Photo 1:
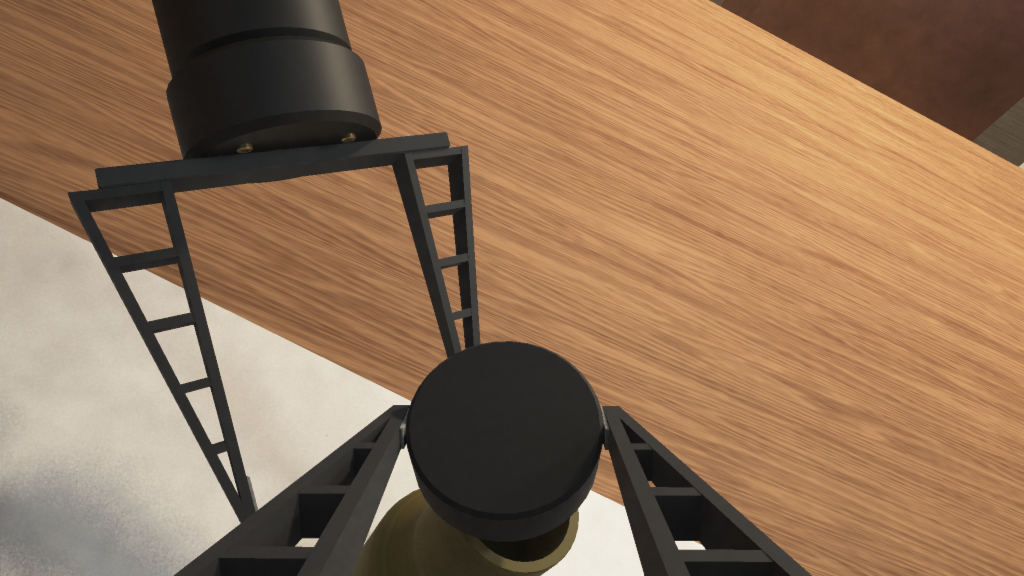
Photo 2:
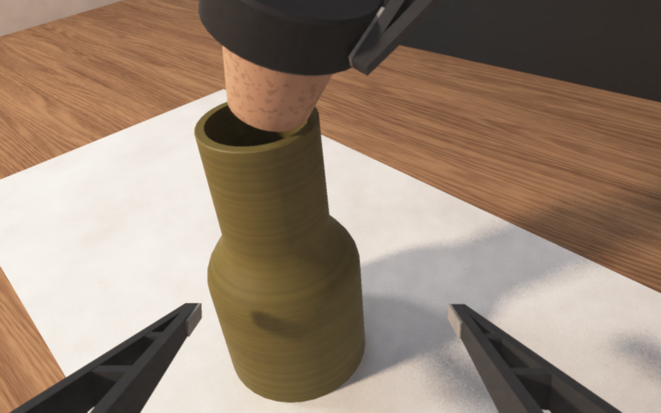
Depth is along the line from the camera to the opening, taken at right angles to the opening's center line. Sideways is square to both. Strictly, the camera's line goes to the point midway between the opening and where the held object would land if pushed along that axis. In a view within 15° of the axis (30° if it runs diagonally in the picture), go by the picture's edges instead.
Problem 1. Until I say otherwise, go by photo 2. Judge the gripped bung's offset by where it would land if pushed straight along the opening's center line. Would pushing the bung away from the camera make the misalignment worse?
No
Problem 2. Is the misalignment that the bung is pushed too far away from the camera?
No
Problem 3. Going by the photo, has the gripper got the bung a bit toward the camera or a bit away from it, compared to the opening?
A bit toward the camera, 3.3 mm.
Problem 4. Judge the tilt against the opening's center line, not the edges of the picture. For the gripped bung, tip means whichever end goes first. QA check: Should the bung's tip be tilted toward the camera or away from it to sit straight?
The tip should be tilted 15° toward the camera.
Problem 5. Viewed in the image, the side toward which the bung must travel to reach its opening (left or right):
Left
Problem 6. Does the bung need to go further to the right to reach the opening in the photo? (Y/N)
N
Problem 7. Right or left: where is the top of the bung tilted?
right
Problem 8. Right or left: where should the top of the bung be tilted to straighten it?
left
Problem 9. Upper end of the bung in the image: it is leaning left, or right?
right
